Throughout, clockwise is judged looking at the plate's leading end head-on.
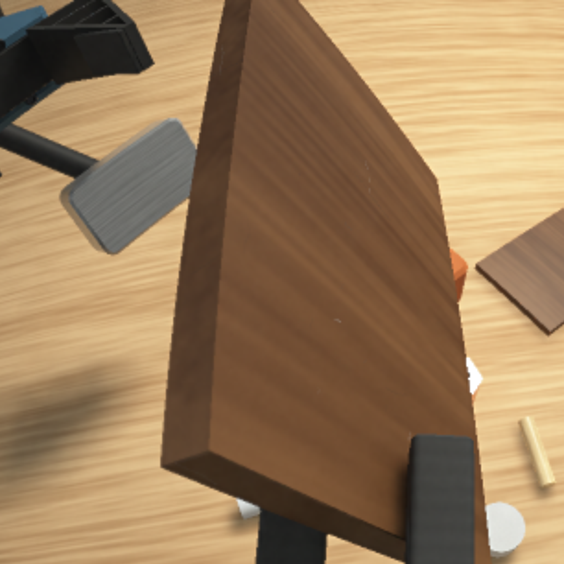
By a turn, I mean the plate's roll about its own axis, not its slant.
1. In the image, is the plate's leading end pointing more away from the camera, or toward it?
away
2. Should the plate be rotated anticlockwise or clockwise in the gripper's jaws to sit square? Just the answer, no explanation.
anticlockwise
